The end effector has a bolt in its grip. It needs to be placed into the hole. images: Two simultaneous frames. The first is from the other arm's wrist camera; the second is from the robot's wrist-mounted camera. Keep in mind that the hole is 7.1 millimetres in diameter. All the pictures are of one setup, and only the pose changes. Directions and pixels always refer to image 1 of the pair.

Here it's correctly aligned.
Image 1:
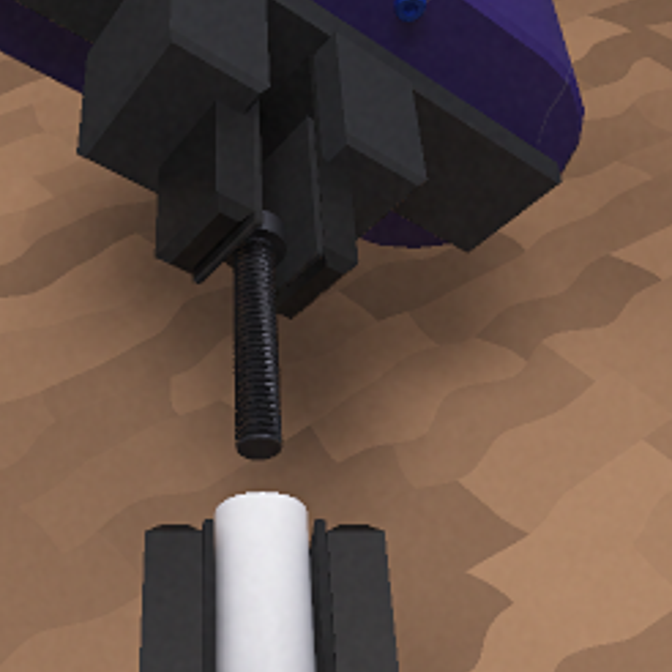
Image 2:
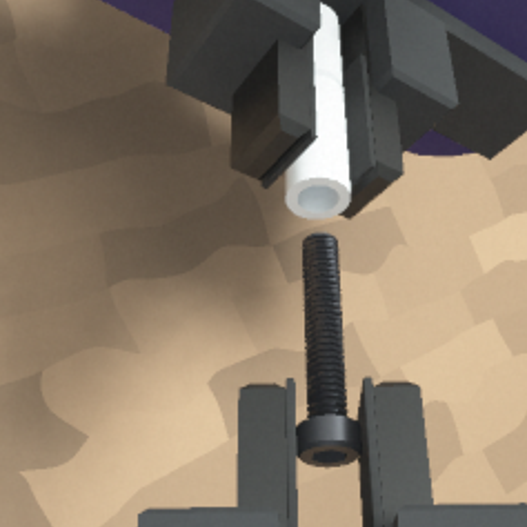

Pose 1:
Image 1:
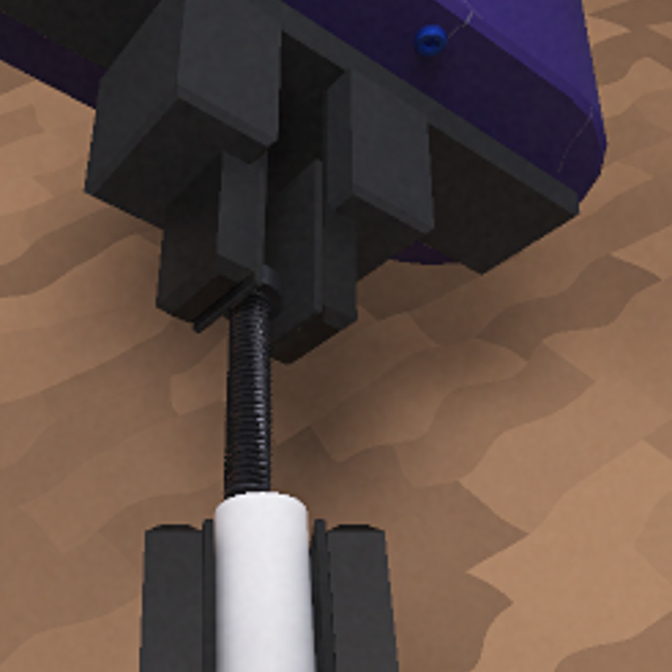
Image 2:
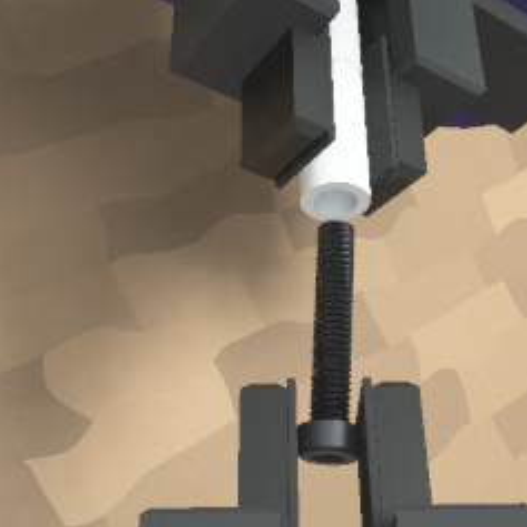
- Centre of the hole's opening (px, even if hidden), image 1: (260, 514)
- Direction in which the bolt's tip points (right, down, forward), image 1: [-0.03, 0.80, -0.59]

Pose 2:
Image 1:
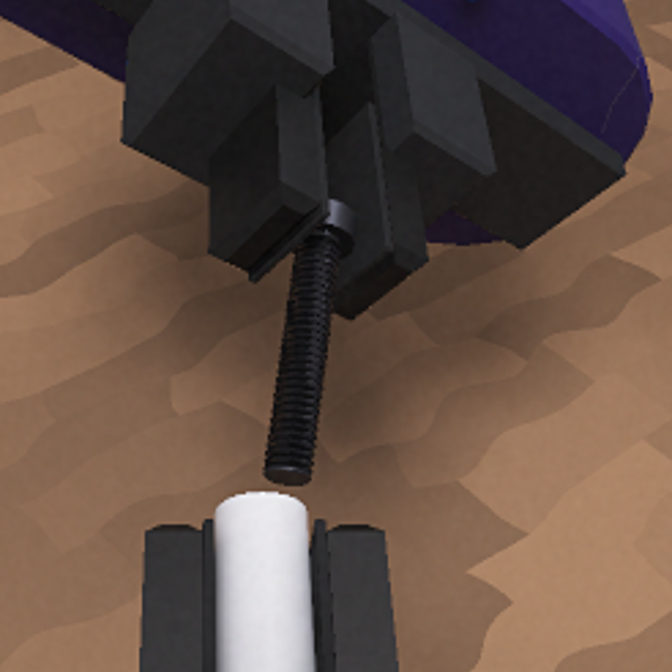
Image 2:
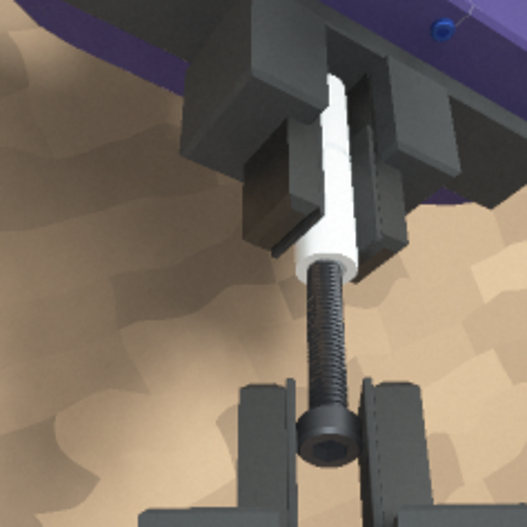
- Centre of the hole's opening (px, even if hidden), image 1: (260, 514)
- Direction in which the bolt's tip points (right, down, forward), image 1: [-0.15, 0.92, -0.37]

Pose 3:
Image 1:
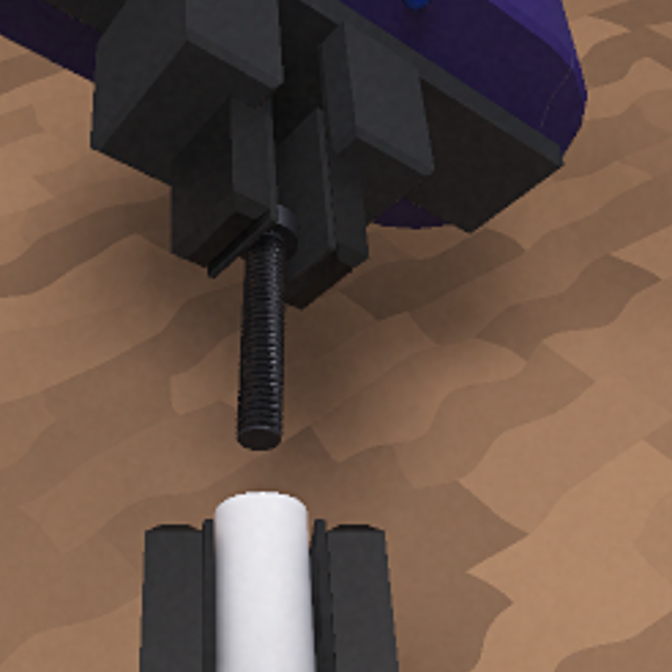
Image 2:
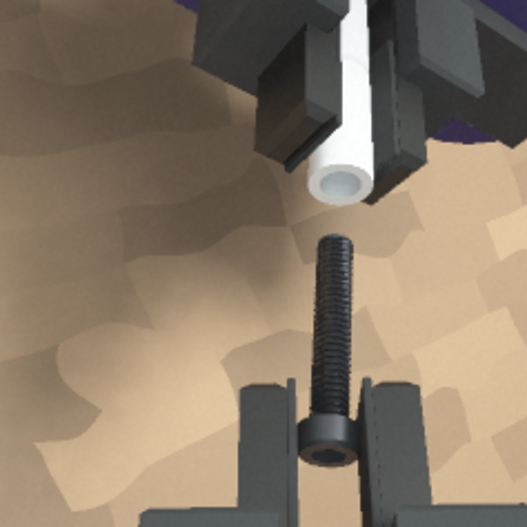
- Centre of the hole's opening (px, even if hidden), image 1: (260, 514)
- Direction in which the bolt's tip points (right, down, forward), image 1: [-0.05, 0.85, -0.52]
